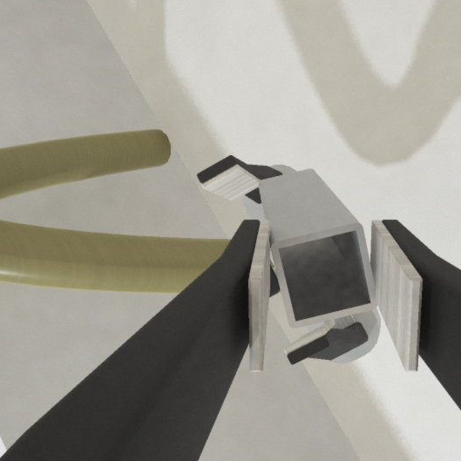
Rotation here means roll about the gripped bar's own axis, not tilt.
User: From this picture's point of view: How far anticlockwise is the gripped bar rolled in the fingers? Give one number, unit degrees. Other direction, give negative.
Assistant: 12.7
